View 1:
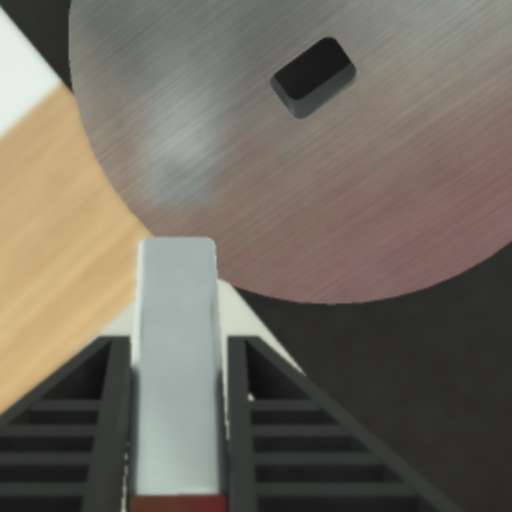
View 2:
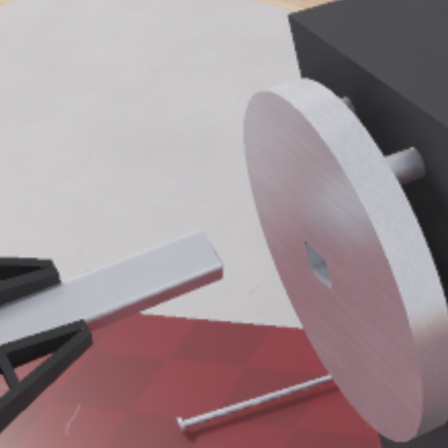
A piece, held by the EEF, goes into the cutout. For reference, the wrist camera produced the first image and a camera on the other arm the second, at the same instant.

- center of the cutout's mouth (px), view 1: (314, 78)
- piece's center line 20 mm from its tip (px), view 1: (177, 346)
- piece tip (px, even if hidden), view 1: (177, 260)

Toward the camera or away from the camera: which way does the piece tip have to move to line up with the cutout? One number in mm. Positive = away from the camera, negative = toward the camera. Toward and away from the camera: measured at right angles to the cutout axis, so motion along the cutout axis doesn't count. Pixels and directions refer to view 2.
-22.9

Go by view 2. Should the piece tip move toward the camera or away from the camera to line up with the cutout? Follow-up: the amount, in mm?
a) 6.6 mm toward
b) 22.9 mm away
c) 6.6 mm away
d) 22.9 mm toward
d

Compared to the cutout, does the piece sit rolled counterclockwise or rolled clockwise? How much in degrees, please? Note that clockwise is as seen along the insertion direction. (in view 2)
clockwise, 37°

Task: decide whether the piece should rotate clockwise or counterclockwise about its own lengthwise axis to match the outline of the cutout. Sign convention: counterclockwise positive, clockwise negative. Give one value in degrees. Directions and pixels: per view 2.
+37
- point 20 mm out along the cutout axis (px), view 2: (216, 304)
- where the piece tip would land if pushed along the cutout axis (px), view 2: (268, 233)
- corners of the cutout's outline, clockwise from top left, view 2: (303, 238), (325, 260), (333, 291), (310, 270)
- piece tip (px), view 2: (213, 253)
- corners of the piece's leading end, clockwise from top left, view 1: (141, 239), (211, 238), (211, 281), (143, 281)
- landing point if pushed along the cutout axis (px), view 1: (178, 220)
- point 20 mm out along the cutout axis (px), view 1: (329, 137)

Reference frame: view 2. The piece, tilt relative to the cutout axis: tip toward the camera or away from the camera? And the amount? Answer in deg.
toward, 1°
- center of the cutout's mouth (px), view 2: (318, 265)
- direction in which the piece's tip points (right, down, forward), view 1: [-0.02, -0.55, 0.83]
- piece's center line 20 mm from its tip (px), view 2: (114, 292)

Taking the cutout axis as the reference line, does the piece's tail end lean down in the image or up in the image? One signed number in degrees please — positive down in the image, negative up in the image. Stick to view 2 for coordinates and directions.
+1

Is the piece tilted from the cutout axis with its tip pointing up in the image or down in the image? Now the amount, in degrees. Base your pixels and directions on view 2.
up, 1°

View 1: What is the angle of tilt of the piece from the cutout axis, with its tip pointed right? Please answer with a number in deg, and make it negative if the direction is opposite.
-1

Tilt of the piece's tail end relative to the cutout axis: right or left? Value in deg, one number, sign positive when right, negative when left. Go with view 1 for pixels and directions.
+1

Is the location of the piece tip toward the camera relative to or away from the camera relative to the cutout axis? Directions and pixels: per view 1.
away

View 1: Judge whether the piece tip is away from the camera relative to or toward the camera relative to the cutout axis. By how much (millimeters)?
away, 16.4 mm
